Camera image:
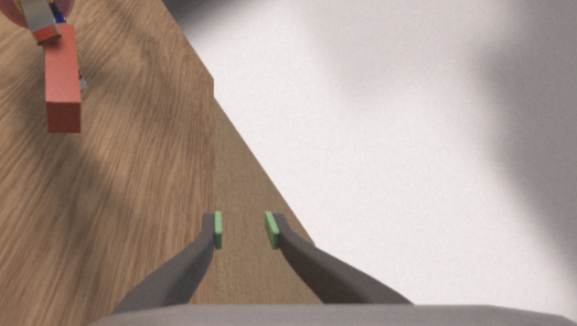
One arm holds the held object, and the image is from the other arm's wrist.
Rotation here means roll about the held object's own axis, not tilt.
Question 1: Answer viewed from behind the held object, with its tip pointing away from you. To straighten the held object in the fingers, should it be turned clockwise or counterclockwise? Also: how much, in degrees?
Clockwise, 23.2°
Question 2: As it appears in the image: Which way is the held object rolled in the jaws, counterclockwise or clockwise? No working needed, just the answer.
Clockwise
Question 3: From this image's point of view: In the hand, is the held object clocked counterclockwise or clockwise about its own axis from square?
Clockwise
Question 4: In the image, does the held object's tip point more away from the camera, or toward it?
Toward
